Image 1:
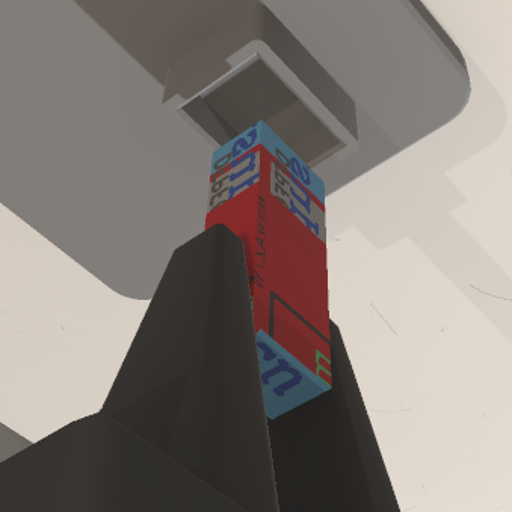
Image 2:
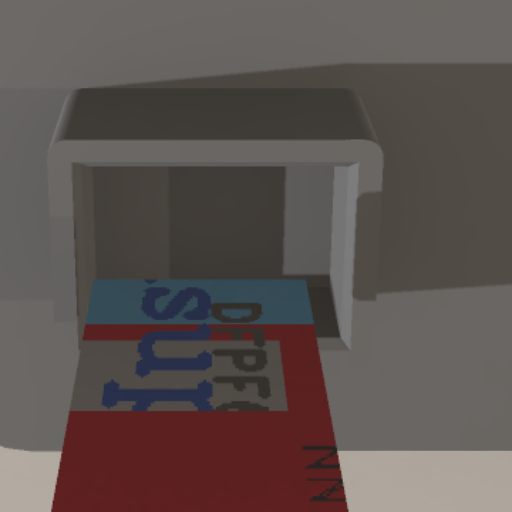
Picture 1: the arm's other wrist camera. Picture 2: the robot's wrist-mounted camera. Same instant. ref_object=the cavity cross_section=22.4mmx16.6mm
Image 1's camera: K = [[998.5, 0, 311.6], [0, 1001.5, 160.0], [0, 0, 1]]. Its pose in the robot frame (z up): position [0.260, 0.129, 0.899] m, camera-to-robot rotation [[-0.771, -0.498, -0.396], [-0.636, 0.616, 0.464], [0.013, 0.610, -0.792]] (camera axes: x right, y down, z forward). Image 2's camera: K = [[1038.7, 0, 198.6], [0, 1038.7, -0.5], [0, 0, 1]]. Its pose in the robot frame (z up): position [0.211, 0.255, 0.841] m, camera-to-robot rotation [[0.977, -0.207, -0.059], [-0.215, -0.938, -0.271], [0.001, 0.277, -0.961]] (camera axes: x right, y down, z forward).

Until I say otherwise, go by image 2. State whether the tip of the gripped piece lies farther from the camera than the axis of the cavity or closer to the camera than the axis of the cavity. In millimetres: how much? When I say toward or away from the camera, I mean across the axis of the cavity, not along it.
Farther, 1 mm
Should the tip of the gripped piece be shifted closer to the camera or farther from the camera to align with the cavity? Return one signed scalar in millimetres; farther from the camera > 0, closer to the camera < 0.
-1
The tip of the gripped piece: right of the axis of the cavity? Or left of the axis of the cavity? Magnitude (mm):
Left, 1 mm
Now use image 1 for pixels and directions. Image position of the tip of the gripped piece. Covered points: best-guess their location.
(269, 165)
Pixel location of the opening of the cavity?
(261, 128)
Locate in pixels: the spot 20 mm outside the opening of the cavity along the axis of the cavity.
(258, 204)
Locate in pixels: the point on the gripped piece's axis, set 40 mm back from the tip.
(262, 355)
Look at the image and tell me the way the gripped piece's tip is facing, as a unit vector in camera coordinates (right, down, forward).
[-0.01, -0.61, 0.79]
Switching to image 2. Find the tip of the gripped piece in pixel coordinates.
(199, 333)
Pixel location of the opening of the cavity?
(214, 258)
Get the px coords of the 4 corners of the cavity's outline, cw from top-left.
(80, 170), (349, 170), (341, 342), (86, 342)
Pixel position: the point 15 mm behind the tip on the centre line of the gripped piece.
(199, 472)
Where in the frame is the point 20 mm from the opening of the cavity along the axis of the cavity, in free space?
(219, 412)
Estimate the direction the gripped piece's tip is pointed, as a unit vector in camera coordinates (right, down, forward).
[0.00, -0.28, 0.96]
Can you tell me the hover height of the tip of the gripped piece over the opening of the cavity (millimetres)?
10 mm
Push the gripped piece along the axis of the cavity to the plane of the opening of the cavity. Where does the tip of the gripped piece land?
(199, 267)
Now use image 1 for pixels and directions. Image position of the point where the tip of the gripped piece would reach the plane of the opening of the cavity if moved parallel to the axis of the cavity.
(270, 130)
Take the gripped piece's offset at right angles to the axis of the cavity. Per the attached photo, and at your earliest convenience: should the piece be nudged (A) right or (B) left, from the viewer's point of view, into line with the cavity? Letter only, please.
B
